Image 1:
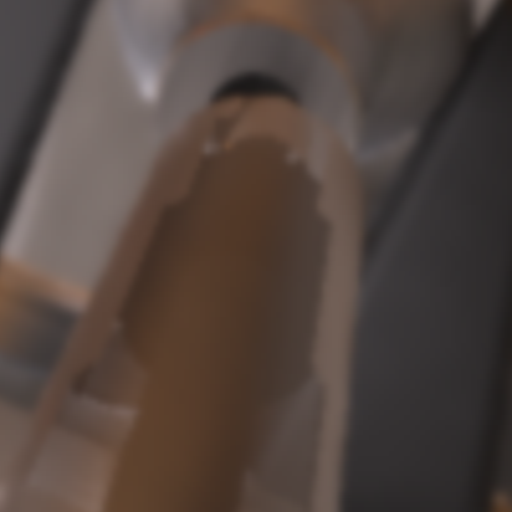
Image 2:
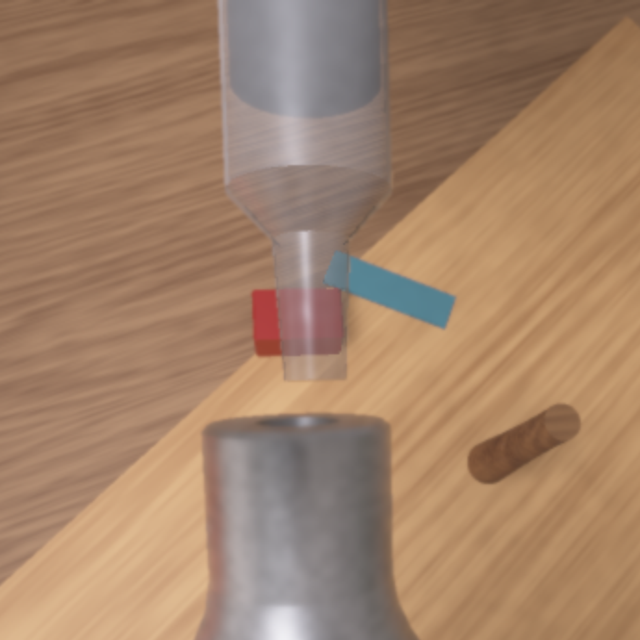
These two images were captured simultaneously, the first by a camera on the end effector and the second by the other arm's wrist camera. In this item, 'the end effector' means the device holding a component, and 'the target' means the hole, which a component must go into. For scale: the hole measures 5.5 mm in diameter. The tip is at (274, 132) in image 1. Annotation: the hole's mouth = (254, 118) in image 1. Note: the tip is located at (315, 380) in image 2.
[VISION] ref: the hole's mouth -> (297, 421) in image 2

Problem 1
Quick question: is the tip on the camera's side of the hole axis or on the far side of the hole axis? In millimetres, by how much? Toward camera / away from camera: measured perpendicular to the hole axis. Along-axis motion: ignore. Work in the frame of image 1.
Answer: 1 mm to the camera's side
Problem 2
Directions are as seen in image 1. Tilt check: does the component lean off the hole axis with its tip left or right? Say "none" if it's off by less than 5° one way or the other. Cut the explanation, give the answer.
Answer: none
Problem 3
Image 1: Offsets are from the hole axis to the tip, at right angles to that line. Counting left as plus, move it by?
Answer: 1 mm
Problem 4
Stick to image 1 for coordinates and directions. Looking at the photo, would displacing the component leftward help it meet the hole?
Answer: Yes
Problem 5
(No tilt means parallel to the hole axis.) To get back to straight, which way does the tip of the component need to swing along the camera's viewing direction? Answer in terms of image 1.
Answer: Toward the camera
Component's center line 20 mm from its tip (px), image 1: (239, 260)
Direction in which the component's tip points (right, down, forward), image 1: [0.09, -0.14, 0.99]
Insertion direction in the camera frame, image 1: [0.11, -0.21, 0.97]
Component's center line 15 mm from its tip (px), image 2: (308, 148)
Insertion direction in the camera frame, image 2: [0.02, 0.99, 0.12]
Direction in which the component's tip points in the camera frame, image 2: [0.03, 1.00, 0.05]
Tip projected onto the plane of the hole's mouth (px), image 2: (316, 420)
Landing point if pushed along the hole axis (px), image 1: (279, 116)
